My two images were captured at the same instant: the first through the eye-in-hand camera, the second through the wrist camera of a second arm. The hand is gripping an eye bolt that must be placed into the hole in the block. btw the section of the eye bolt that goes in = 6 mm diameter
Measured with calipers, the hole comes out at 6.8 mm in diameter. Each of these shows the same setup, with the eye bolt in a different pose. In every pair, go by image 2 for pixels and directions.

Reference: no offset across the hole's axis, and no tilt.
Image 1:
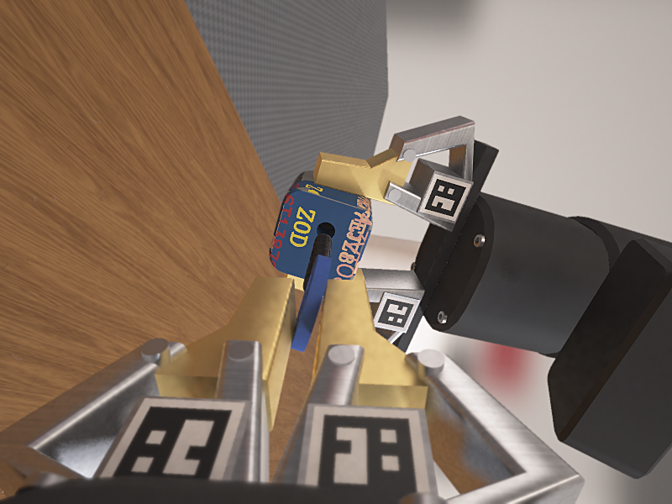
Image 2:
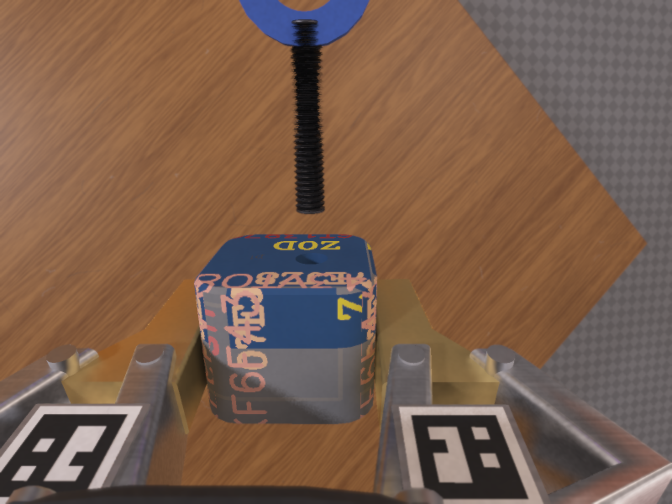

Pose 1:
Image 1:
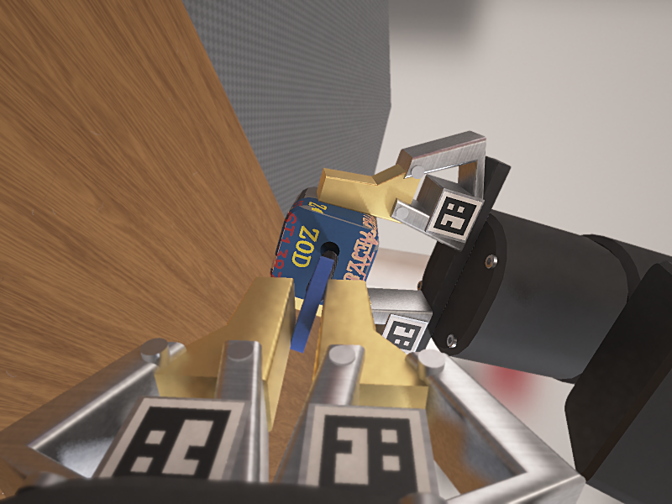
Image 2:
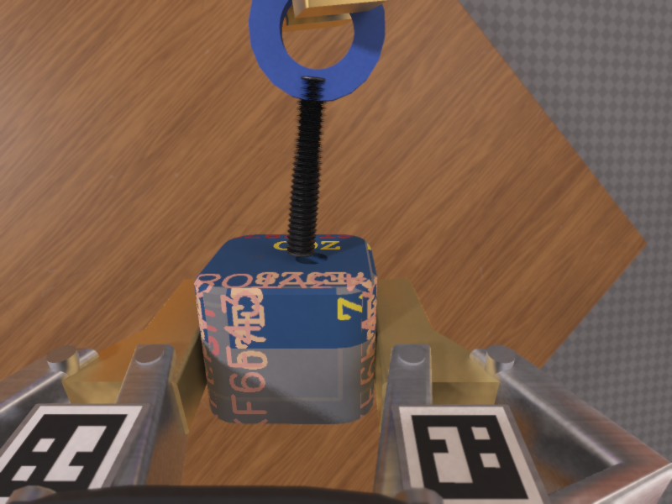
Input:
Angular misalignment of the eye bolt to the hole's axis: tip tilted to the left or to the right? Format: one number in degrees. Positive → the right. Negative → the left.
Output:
-6

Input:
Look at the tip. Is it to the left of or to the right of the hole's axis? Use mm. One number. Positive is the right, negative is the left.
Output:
-2.3

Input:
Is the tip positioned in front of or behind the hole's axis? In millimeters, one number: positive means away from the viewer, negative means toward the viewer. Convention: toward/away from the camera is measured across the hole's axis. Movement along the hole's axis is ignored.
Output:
-0.5

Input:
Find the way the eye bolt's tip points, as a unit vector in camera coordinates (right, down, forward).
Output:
[-0.10, 0.96, 0.27]

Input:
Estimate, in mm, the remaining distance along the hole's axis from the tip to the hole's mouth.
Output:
1.4 mm
